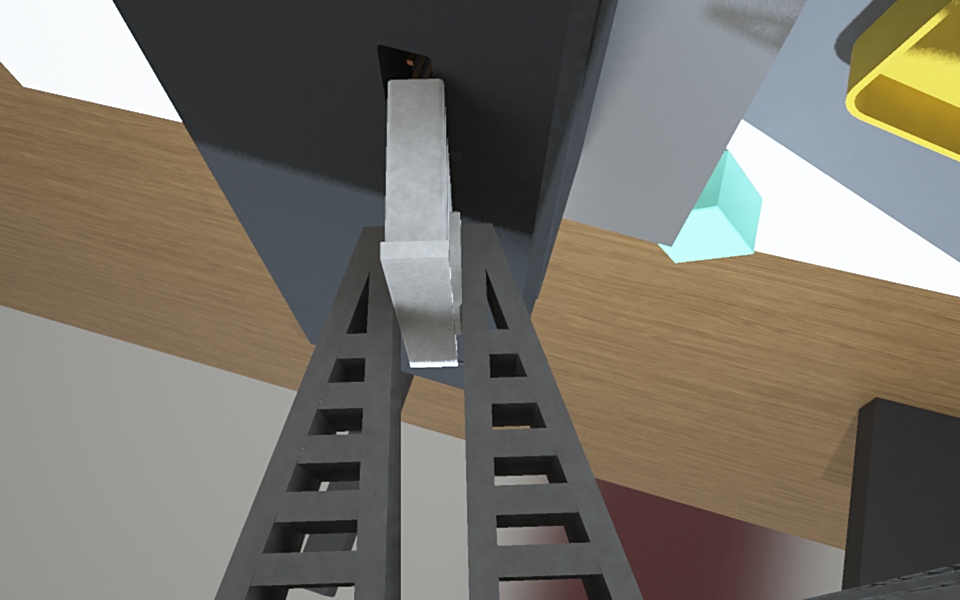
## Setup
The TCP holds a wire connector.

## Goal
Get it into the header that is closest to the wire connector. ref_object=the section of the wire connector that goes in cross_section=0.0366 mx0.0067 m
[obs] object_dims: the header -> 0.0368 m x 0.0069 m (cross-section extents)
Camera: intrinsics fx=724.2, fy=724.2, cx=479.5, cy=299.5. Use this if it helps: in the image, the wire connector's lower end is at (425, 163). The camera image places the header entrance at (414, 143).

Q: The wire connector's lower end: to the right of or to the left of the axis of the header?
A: right

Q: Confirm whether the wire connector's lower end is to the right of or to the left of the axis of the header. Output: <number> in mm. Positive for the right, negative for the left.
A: 2.5

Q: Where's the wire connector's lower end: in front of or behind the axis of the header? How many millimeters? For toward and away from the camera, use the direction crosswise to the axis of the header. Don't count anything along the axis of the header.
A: behind, 1.2 mm

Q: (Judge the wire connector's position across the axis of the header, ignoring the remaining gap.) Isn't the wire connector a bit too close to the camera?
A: No

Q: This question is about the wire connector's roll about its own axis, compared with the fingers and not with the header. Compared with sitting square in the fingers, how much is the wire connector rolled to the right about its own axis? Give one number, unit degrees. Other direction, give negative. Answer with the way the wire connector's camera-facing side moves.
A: 0

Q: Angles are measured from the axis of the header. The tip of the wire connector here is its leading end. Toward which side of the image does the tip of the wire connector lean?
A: Left

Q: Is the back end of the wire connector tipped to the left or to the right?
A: right

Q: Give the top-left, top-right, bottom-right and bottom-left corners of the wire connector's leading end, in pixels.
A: (387, 78), (443, 76), (452, 224), (412, 225)

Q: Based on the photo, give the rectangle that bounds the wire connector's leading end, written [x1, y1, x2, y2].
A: [387, 76, 452, 225]

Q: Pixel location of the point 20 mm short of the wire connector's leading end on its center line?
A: (426, 291)

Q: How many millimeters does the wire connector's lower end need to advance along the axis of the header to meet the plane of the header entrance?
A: 1.5 mm

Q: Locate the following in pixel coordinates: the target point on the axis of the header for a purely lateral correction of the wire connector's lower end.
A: (410, 151)

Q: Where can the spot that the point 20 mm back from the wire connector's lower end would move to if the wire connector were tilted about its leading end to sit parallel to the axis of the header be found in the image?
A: (376, 283)

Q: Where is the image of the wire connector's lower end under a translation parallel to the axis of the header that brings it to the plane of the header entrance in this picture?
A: (428, 154)
